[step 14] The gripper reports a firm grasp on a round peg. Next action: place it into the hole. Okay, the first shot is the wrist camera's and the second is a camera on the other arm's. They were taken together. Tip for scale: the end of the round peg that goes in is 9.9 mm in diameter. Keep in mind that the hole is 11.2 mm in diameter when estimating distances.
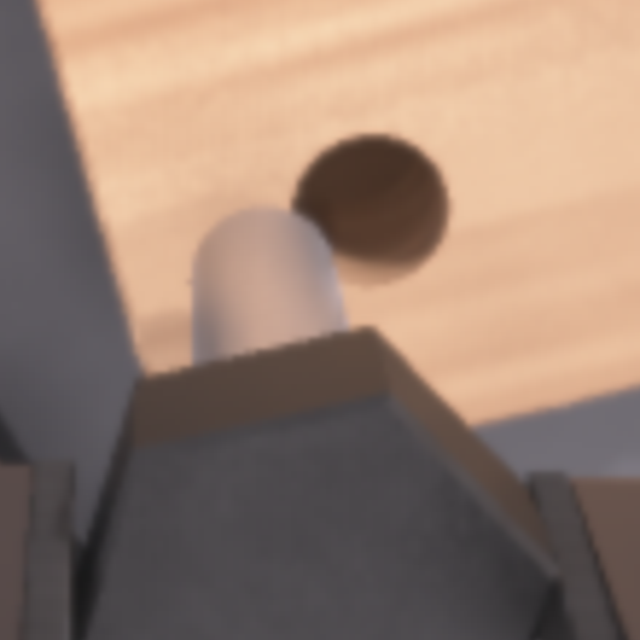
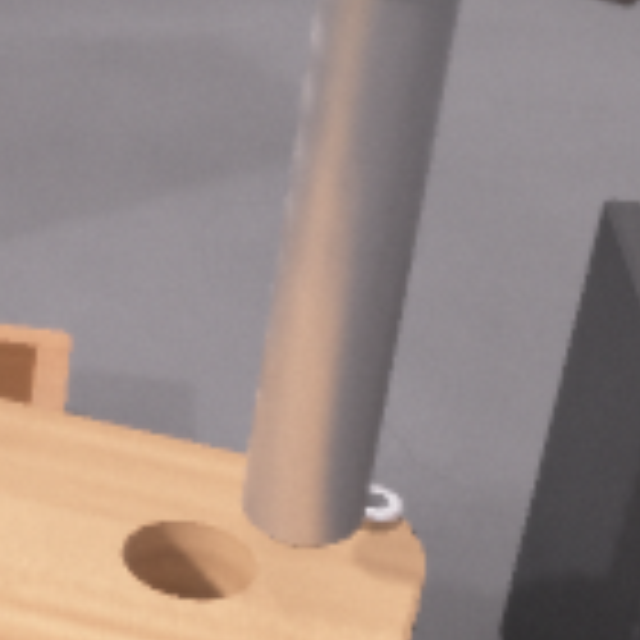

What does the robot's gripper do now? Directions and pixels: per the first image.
Swing the round peg's back end 4° further from the camera, pivoting on its tip. Move the round peg 8.1 mm to the right and 0.9 mm nearer to the camera. Then slide it straight in.
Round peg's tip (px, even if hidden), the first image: (262, 272)
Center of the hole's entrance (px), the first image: (370, 211)
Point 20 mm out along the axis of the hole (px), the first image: (394, 306)
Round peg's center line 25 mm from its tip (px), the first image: (275, 376)
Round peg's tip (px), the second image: (300, 520)
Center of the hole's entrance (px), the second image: (189, 559)
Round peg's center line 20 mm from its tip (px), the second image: (335, 313)
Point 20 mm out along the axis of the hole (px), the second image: (225, 349)
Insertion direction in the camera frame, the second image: [-0.10, 0.84, 0.53]
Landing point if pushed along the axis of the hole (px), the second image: (288, 580)
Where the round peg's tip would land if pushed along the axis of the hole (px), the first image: (259, 246)

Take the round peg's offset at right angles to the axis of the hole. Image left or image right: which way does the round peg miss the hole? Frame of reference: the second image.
Image right

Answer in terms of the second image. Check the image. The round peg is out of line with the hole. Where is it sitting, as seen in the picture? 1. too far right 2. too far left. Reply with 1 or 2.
1

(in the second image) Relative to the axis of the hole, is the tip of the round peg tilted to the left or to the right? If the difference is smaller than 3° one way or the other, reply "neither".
neither
